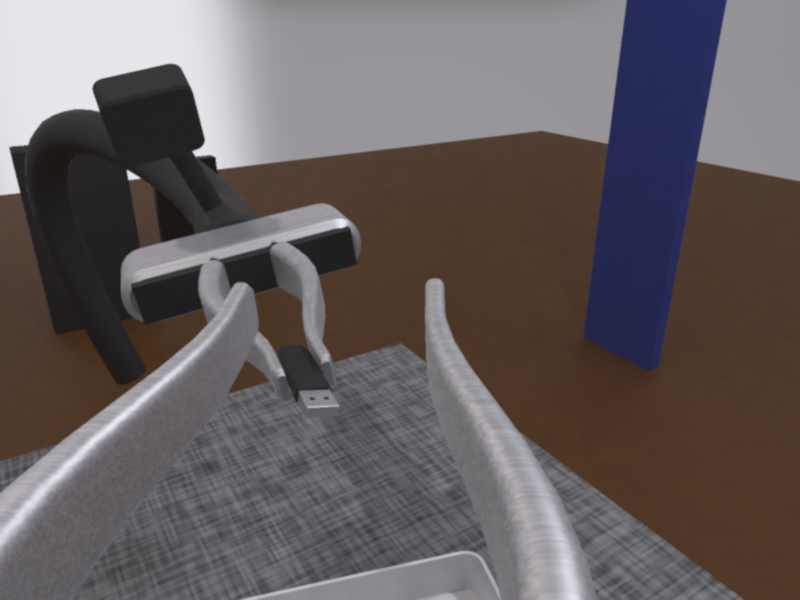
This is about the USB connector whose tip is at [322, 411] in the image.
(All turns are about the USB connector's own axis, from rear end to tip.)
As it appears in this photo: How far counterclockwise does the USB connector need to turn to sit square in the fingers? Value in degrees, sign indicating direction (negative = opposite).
19.1
